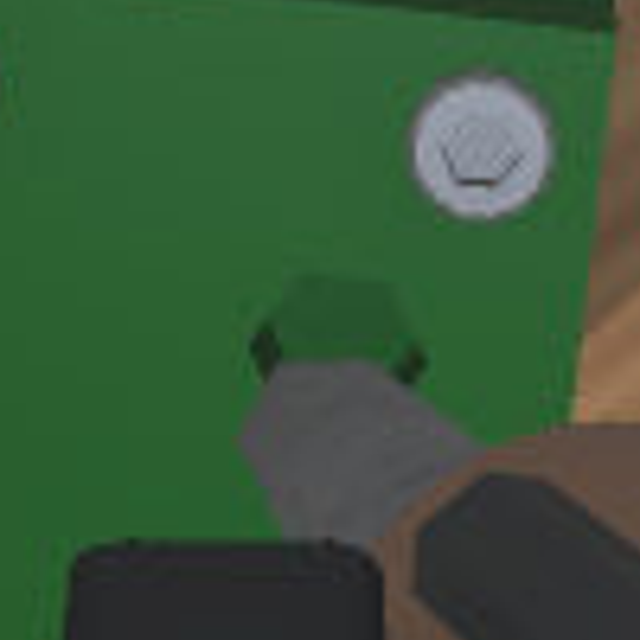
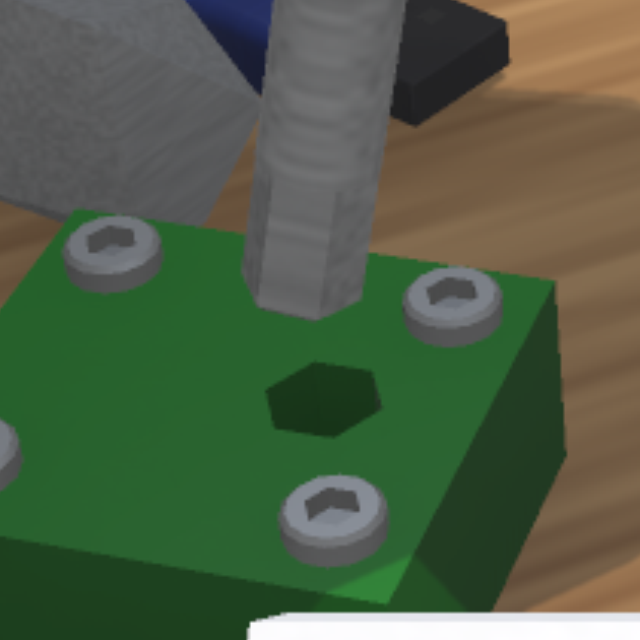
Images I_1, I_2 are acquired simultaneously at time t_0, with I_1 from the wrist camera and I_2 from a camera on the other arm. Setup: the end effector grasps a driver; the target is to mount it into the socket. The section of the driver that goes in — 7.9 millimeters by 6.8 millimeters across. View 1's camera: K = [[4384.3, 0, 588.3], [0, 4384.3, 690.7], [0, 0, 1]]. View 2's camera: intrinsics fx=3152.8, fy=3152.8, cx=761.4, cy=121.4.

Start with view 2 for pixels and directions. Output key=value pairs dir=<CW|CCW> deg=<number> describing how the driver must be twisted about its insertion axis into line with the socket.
dir=CW deg=6.8
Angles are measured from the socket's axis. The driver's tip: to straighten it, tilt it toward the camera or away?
Away, by 2.6°.
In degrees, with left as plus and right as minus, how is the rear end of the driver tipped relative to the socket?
-12.1°
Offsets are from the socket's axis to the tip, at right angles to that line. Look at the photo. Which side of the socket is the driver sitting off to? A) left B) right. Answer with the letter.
A
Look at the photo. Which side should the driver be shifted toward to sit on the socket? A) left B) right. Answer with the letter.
B
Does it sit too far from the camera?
No.
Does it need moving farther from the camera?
Yes.
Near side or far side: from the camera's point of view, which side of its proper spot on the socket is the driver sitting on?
Near side
